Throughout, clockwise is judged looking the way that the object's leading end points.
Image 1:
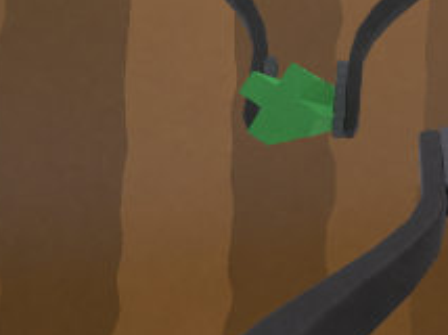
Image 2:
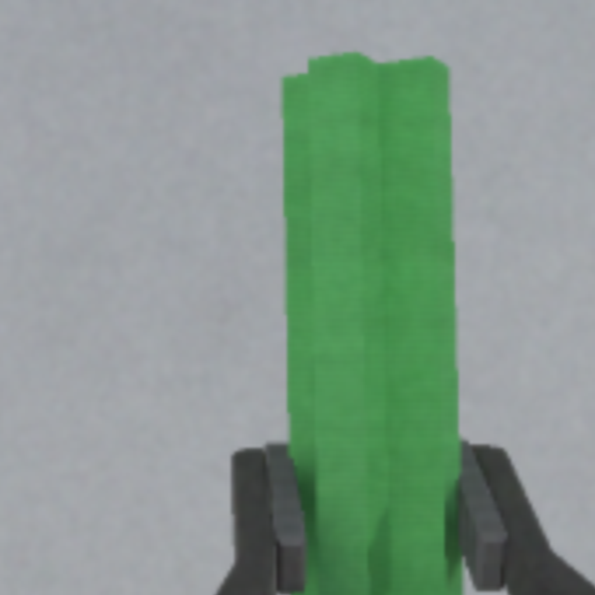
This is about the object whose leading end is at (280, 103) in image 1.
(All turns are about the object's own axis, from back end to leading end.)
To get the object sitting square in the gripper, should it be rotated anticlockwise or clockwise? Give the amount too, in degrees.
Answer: 29° clockwise
